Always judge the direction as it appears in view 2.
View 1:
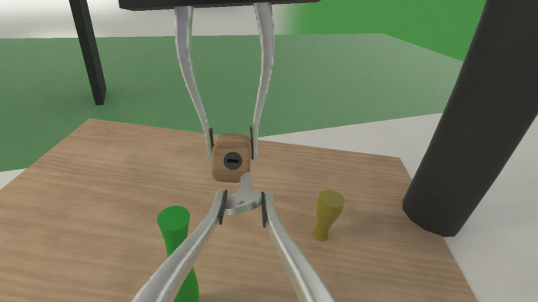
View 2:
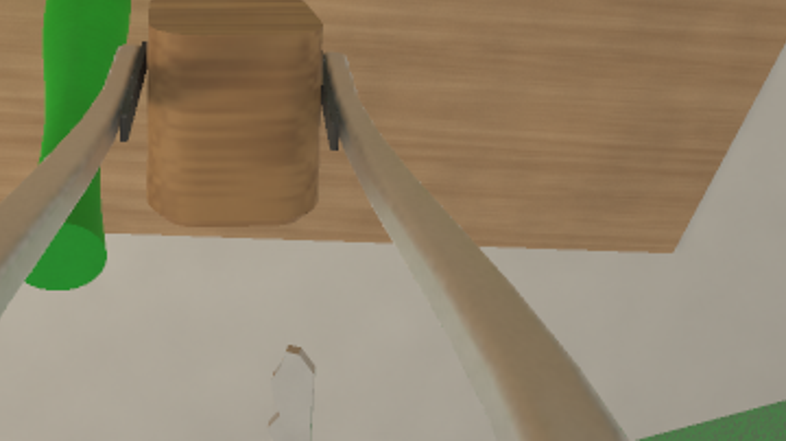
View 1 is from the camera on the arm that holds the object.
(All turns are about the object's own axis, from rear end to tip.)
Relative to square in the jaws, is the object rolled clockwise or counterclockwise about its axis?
Clockwise
